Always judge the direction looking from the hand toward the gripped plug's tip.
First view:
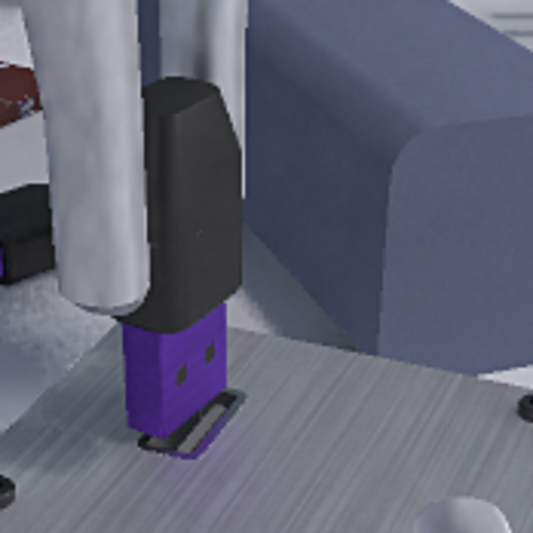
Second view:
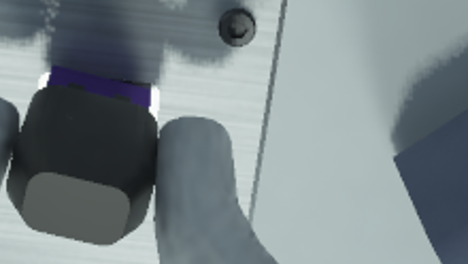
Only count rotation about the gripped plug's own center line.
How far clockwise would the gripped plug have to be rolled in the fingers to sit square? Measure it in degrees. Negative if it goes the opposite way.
-8.2
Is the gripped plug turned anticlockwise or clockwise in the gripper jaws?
clockwise
